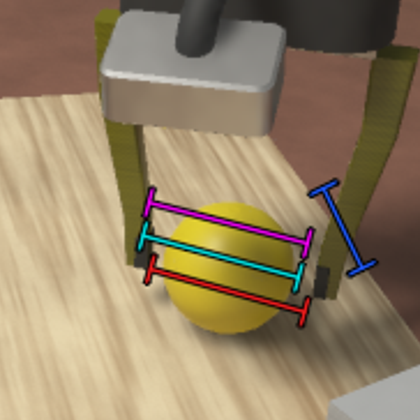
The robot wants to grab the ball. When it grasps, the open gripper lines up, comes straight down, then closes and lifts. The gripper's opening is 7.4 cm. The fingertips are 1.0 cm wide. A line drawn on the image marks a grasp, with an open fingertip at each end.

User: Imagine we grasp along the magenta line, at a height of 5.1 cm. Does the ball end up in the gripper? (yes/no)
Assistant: no
